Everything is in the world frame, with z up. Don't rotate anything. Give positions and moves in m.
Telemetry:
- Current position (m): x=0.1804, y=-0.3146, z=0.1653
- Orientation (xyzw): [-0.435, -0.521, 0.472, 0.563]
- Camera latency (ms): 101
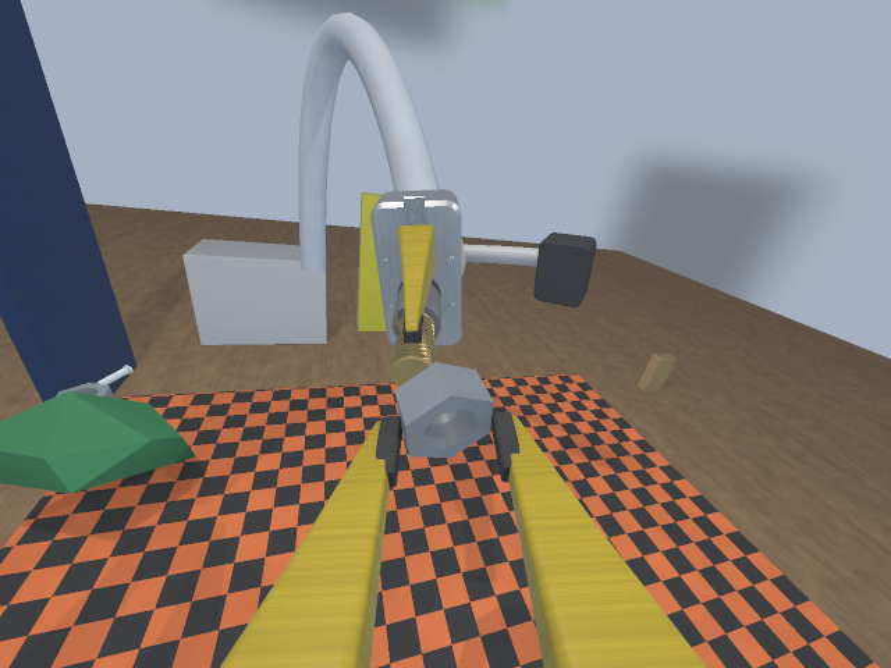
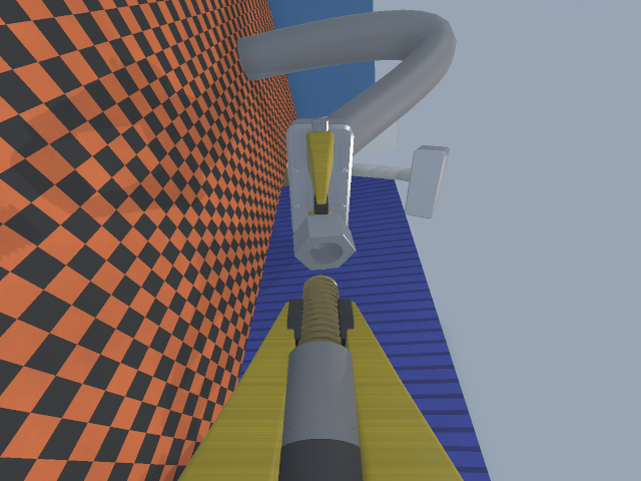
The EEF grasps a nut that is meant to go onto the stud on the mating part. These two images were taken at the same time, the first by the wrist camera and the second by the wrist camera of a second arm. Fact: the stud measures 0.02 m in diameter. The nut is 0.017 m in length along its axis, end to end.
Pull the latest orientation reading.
[-0.435, -0.521, 0.472, 0.563]

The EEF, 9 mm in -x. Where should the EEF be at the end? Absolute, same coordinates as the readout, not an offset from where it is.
x=0.1714, y=-0.3146, z=0.1653
